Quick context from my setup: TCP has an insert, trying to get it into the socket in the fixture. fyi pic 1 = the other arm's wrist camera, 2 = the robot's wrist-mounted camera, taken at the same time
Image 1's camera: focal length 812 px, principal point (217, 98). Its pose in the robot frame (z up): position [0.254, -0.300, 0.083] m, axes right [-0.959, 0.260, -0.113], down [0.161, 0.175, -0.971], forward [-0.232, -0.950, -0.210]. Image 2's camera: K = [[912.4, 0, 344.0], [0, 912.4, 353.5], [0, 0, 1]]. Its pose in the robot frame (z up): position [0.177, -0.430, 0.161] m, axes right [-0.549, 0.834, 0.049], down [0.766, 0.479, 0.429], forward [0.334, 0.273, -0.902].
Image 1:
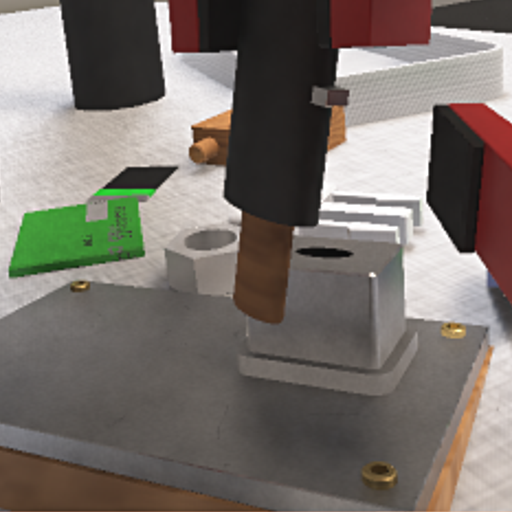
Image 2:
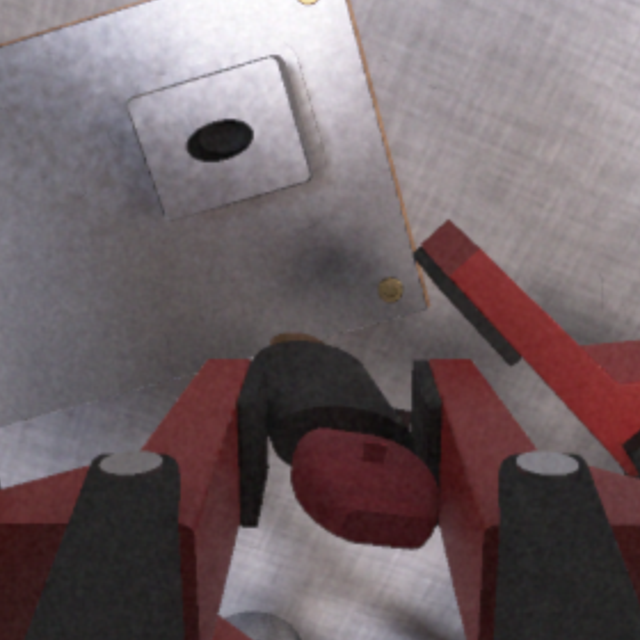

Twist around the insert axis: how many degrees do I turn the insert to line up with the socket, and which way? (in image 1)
28°, counterclockwise
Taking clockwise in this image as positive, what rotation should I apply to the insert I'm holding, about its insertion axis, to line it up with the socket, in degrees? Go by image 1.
-28°
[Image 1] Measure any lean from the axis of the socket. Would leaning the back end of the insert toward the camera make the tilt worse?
Yes
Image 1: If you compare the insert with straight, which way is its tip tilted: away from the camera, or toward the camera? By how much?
Away from the camera, 3 degrees
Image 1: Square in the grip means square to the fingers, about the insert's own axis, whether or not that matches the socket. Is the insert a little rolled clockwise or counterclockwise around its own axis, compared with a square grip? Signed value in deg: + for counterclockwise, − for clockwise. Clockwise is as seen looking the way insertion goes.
-12
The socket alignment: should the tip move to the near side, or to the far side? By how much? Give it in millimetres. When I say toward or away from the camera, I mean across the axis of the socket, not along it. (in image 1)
31.6 mm to the far side
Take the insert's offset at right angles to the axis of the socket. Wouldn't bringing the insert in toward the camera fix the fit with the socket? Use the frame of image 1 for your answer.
No
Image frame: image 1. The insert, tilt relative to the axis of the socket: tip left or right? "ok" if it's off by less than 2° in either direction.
left
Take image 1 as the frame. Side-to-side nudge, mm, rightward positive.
10.5 mm
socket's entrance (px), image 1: (324, 252)
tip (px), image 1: (257, 310)
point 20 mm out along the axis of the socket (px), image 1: (318, 138)
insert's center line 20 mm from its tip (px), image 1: (273, 167)
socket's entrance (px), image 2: (220, 140)
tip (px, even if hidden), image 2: (298, 346)
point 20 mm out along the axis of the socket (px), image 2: (201, 155)
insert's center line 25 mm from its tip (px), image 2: (321, 394)
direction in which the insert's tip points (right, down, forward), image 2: [-0.17, -0.26, 0.95]
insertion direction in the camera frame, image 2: [-0.01, -0.31, 0.95]
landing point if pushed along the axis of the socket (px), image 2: (298, 343)
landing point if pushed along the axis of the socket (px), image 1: (258, 322)
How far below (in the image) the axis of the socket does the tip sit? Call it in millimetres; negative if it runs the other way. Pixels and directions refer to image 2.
31.4
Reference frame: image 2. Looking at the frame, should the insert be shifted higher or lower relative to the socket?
Higher
